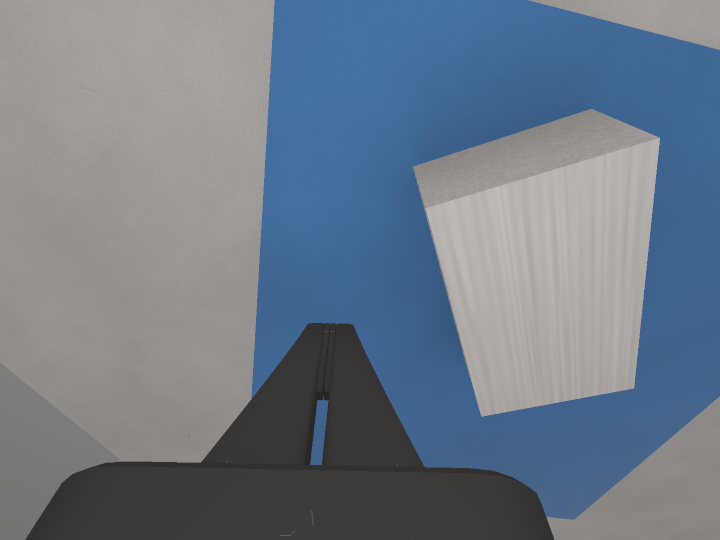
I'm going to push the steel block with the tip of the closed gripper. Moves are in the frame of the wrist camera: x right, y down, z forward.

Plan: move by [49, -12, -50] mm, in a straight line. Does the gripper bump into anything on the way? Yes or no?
No

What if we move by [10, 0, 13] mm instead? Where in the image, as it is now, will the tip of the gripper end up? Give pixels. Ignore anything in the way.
[358, 322]

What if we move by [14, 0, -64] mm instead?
[380, 381]

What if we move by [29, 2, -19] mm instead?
[420, 343]

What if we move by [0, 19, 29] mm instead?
[336, 361]

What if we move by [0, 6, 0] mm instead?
[330, 343]
